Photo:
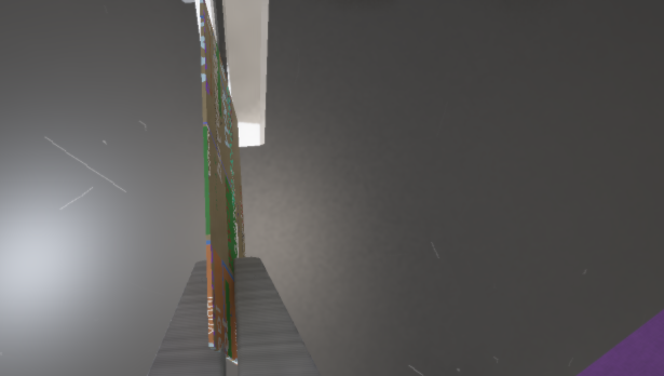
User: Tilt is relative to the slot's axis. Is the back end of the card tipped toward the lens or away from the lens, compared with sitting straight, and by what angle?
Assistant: Away from the lens, 3.6°
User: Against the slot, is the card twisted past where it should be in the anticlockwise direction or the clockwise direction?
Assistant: anticlockwise
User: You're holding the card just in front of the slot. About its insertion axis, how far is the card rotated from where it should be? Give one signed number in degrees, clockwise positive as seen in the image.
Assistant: -7.4°
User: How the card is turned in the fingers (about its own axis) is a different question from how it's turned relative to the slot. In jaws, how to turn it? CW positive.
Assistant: +7.4°
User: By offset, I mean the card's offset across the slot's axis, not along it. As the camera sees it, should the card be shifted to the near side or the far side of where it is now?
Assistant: the far side
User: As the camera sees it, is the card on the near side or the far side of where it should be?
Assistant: the near side
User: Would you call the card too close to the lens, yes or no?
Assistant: Yes
